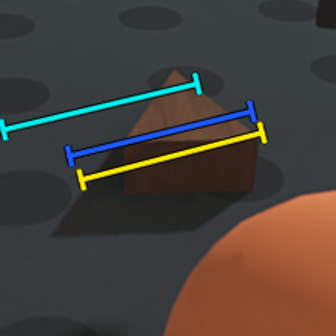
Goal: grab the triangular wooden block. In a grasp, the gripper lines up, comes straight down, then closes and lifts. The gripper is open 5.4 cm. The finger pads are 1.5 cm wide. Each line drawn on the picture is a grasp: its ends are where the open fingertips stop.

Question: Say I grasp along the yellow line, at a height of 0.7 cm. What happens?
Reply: It's held firmly, and lifts cleanly.
